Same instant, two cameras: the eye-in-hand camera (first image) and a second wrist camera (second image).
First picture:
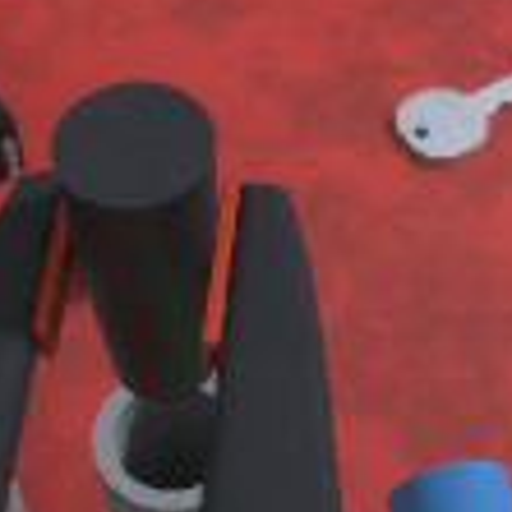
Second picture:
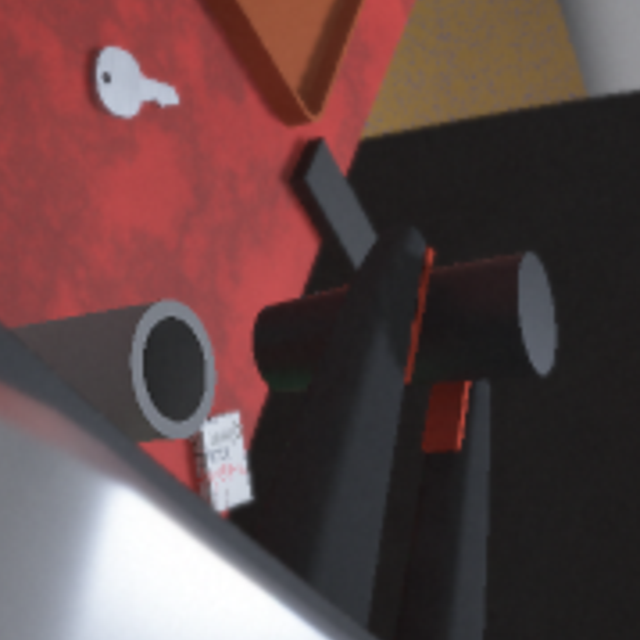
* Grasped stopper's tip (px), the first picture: [164, 356]
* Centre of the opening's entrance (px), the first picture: [172, 436]
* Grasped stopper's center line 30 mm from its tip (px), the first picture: [138, 181]
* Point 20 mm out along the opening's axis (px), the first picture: [160, 350]
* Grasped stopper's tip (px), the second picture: [276, 348]
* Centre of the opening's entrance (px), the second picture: [175, 369]
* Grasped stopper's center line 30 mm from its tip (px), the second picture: [494, 318]
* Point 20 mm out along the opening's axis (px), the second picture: [299, 354]
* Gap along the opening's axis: 0.0160 m
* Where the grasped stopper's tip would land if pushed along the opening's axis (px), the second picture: [178, 360]
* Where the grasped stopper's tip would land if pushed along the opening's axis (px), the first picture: [174, 424]
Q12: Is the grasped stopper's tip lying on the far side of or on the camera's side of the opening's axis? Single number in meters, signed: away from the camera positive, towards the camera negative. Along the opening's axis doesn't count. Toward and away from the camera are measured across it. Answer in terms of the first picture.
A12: 0.0015
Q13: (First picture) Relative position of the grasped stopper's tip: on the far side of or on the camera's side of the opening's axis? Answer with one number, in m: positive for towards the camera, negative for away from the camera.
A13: -0.0015
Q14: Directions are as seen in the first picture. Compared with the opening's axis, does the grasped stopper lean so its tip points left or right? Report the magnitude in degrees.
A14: Right, 1 degree
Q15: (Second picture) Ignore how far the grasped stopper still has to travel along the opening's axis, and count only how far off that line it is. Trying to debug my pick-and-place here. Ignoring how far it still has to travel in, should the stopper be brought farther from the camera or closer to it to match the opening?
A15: Closer
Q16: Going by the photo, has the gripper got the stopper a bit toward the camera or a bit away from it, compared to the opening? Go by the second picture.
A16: A bit away from the camera, 0.9 mm.
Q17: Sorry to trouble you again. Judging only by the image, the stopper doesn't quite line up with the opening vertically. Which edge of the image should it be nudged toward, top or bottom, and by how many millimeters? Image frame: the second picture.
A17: Bottom, 1.2 mm
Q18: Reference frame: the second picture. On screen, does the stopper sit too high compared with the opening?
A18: Yes
